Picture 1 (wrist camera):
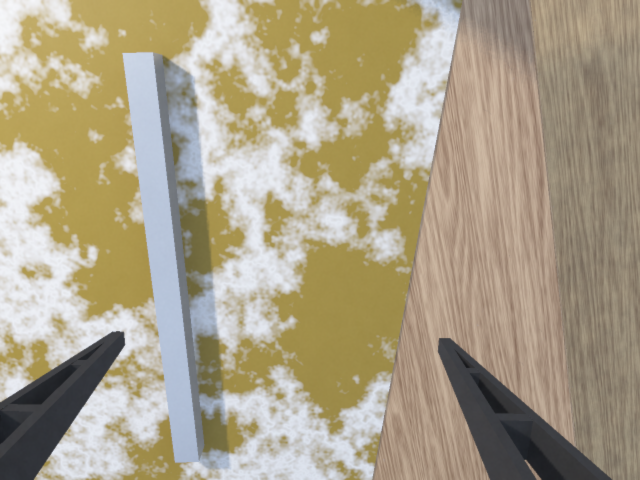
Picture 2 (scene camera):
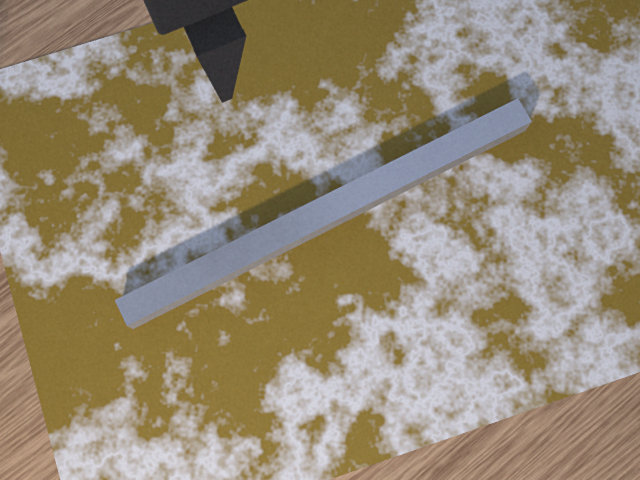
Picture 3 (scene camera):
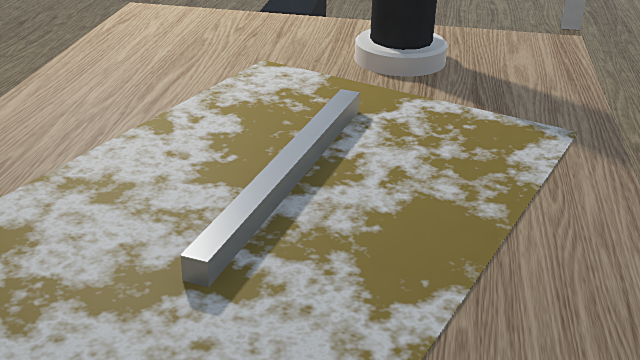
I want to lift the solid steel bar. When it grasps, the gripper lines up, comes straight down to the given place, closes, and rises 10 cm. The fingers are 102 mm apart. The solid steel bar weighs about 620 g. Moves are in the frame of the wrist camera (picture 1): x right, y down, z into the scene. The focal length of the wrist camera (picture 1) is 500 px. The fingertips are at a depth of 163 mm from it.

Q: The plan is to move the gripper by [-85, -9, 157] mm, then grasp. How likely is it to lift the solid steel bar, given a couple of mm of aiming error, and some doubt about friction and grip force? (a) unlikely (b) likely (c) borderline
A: b

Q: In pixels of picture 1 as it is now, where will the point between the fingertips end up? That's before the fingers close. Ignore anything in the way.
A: [167, 278]

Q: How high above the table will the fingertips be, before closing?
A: 11 mm
